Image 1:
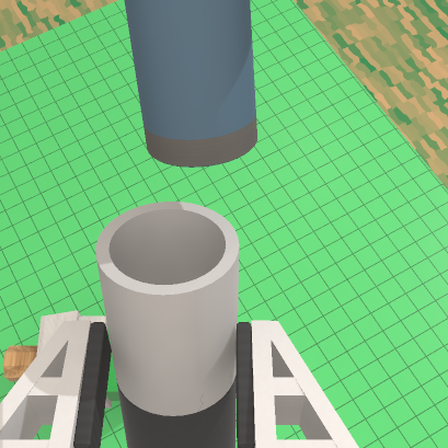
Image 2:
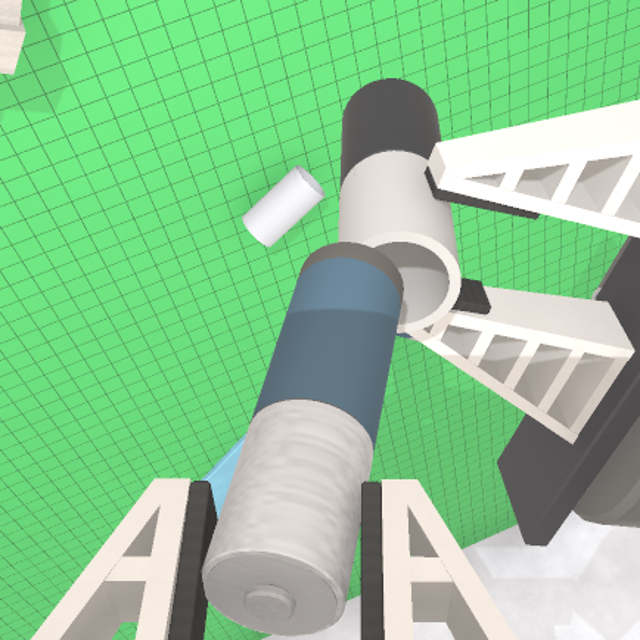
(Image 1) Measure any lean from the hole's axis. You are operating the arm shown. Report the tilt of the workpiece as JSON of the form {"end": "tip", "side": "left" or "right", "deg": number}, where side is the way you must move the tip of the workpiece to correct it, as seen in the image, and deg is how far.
{"end": "tip", "side": "left", "deg": 4}

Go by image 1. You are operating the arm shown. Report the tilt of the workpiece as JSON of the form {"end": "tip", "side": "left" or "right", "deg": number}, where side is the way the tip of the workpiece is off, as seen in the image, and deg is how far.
{"end": "tip", "side": "right", "deg": 4}

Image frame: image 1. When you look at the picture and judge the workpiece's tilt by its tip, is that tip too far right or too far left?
The tip is too far right.

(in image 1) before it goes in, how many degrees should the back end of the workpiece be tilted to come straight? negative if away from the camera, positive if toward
+8°

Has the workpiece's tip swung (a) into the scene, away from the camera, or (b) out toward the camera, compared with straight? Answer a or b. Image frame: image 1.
b

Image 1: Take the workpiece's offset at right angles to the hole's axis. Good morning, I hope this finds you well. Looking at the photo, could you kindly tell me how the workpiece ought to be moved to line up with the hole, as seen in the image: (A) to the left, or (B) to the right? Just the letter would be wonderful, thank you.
A

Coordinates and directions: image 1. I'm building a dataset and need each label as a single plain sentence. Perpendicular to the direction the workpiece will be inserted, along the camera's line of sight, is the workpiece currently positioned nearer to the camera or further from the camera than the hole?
It is positioned further from the camera.
